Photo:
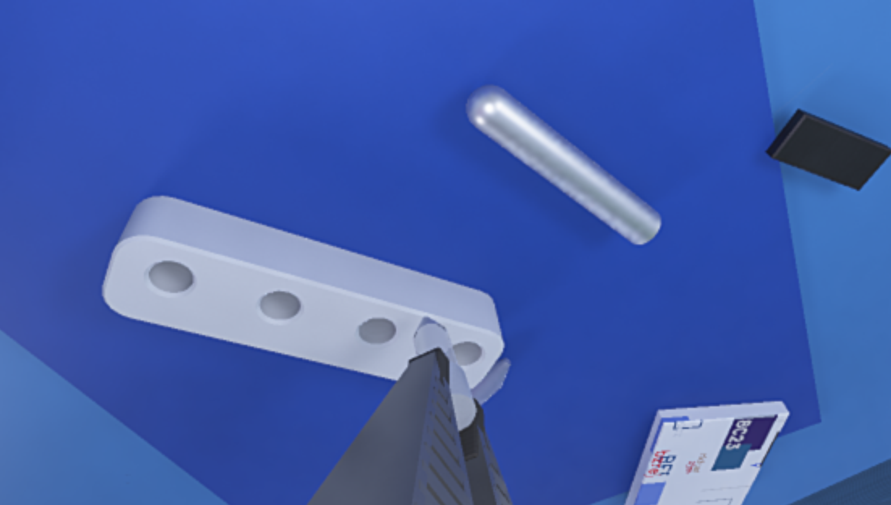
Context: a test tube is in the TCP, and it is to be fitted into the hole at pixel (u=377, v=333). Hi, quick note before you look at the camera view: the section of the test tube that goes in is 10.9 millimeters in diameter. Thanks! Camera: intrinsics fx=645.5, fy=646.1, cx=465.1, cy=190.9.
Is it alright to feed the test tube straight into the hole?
Not yet. Swing the test tube's tail end 5 degrees to the left and 10 degrees further from the camera, pivoting on its tip. Move the test tube 16 mm to the left and 9 mm further from the camera. Then slide it straight in.
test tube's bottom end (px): (426, 319)
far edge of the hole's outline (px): (378, 346)
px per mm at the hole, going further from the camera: 2.2
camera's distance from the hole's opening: 21.7 cm
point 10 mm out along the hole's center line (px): (378, 357)
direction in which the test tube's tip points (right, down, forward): [-0.21, -0.40, 0.89]
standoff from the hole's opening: 4 mm
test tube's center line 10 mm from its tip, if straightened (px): (428, 343)
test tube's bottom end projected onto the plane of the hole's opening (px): (424, 310)
